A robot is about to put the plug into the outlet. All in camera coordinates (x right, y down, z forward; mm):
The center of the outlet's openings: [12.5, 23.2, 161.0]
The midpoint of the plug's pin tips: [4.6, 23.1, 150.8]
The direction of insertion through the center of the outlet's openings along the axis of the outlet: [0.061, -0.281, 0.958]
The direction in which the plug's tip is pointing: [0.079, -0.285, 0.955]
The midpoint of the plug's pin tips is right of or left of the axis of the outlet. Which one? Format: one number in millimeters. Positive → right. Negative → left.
-7.3
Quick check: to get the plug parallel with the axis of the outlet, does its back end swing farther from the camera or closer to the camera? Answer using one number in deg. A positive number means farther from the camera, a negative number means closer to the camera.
0
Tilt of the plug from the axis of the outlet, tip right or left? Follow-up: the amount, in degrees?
1 degree right
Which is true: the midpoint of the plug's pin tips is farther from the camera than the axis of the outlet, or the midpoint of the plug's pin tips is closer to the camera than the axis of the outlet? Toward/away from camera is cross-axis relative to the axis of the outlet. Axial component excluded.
closer
